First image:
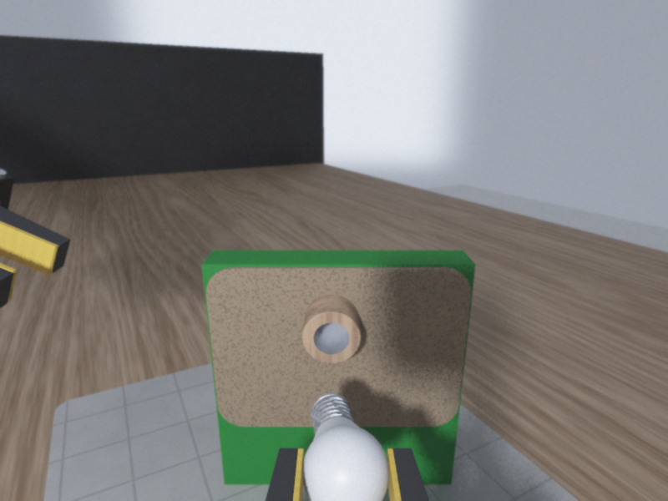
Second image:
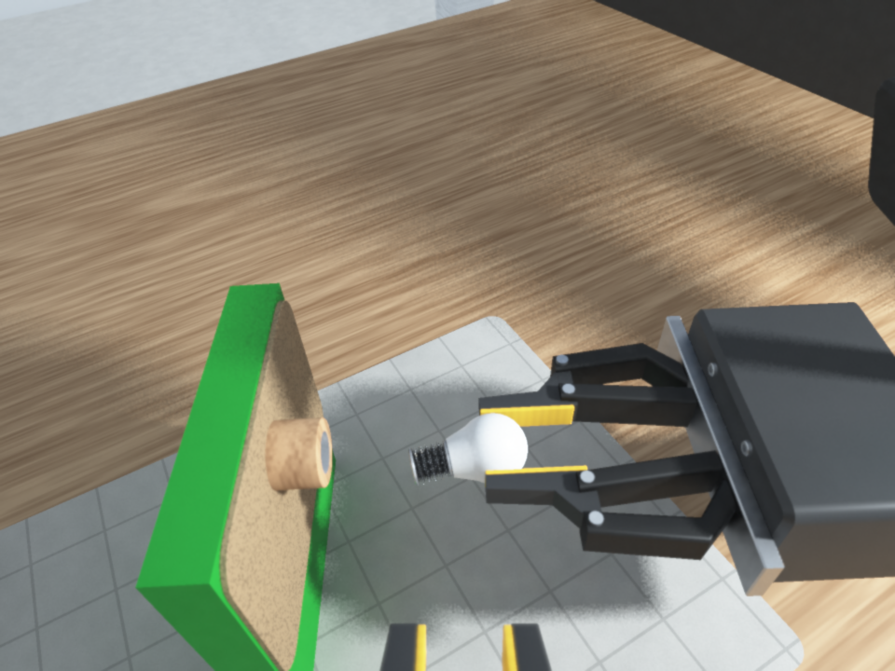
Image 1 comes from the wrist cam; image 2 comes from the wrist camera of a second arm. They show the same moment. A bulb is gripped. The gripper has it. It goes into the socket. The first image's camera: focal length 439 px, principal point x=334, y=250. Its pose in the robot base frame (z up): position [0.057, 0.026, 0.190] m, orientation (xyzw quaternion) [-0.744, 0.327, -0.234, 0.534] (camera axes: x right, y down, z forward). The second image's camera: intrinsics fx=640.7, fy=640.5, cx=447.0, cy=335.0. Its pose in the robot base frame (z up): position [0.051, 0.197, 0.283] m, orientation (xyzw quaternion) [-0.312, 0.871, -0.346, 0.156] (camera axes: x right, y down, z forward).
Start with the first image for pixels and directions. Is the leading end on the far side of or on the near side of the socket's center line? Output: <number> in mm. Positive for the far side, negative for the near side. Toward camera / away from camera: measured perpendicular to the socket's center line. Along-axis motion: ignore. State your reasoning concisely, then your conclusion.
The first image: leading end at x=330, y=409, socket at x=331, y=338
The second image: leading end at x=411, y=466, socket at x=325, y=452
Let g be the gap along the axis, d the offset away from the first image's camera, and s the offset to the right in the first image
s ≈ -0.1 mm
In the first image it looks 24.8 mm out along the axis: 0.5 g + 0.87 d = 24.8
In the second image it looks 30.5 mm out along the axis: 0.98 g + 0.17 d + 0.12 s = 30.5
Solving: g = 29.1 mm, d = 11.8 mm
So: 11.8
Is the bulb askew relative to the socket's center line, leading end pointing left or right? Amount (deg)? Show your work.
Leading end at x=330, y=409
30 mm back along its center line: x=345, y=472
If it were straight, that would be at x=329, y=477
The difference has a component of 16.2 px right
At about 3.43 px/mm, that's 16.2 / 3.43 = 4.7 mm
Its rear end leans asin(4.7 / 30) = 9° that way, so its leading end points left
So: Left, 9°
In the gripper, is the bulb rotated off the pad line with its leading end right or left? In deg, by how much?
Left, 9°
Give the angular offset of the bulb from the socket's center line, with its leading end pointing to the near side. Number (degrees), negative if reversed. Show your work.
If it were straight, the bulb would be seen about 39° from end-on
It's seen about 36° from end-on
Its rear end leans 39 - 36 = 3° to the near side, so its leading end points to the far side
So: -3
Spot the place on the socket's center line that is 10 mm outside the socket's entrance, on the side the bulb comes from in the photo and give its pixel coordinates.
x=331, y=351
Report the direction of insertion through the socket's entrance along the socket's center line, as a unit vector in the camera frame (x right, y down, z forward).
[0.00, -0.32, 0.95]
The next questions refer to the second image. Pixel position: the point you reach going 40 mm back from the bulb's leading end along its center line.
x=519, y=442
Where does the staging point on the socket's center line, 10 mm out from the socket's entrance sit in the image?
x=353, y=450
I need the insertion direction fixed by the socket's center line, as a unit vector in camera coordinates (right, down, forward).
[-1.00, 0.06, 0.02]
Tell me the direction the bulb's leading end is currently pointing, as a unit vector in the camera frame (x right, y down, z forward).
[-0.98, 0.21, -0.05]
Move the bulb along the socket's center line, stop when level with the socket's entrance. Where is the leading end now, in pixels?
x=331, y=471
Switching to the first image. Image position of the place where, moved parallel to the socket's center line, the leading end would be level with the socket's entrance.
x=330, y=363
